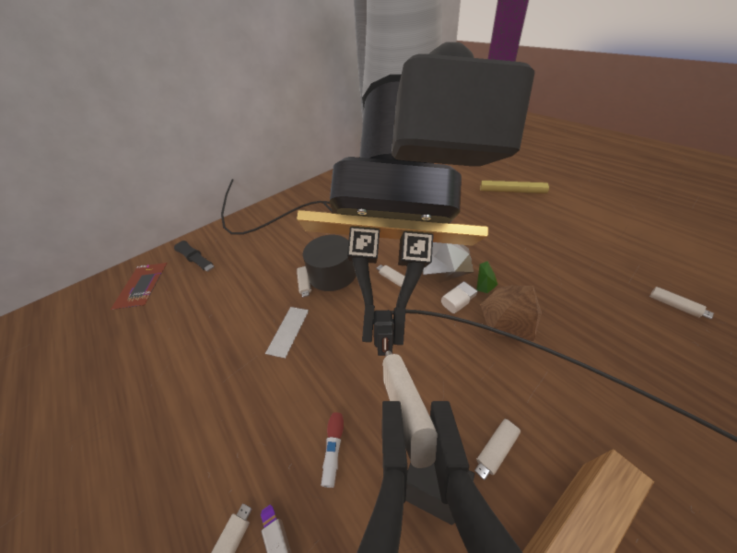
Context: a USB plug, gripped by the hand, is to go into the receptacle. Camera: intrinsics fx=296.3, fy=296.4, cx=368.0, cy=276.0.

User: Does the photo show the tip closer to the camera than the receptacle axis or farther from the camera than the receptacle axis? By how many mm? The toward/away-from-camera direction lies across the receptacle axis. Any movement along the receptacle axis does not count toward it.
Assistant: 11 mm closer
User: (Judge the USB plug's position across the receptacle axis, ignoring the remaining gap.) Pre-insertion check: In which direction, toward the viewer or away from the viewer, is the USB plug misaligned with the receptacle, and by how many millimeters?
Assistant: Toward the viewer, 11 mm
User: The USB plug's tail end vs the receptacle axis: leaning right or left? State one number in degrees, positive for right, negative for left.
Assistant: +8
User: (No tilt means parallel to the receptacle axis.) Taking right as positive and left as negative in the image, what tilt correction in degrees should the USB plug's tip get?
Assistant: 8°
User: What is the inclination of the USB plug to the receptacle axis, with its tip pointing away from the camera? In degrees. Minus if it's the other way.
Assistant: +5
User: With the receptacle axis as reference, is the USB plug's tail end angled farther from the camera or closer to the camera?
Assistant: closer
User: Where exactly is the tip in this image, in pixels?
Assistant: [388, 359]
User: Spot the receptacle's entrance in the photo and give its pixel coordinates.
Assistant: [385, 345]
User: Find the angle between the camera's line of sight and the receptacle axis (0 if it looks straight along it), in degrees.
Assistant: 35
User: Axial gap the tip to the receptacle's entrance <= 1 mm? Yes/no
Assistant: no
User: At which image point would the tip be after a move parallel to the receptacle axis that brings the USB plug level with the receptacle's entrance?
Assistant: [384, 326]
